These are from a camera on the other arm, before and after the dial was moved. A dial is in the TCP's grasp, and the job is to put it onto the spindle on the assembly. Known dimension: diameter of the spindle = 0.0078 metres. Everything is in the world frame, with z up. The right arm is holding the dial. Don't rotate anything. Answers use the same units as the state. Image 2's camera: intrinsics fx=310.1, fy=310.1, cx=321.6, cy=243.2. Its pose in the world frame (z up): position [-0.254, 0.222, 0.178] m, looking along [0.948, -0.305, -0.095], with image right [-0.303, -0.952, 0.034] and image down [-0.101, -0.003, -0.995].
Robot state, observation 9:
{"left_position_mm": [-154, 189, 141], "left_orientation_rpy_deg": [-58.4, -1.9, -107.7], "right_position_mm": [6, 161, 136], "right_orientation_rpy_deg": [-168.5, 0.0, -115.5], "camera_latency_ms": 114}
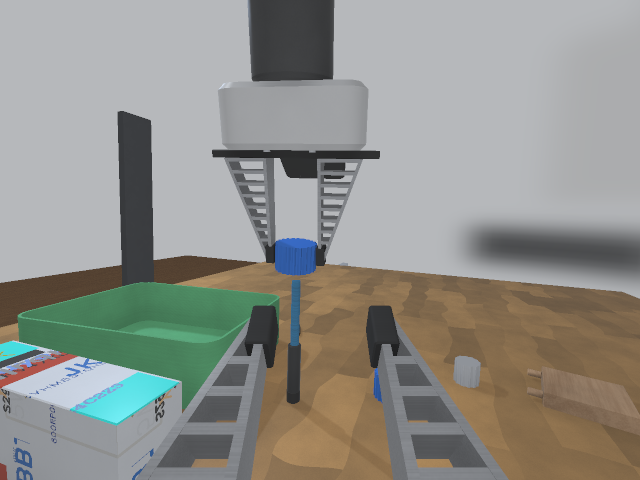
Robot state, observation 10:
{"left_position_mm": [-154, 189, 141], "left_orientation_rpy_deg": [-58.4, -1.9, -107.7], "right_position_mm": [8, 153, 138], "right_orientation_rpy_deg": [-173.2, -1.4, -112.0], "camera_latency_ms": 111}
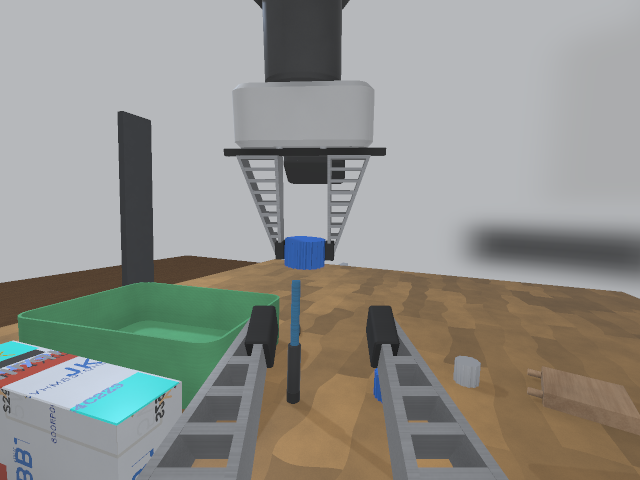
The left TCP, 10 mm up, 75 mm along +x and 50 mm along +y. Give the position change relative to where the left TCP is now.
[75, 50, 10]
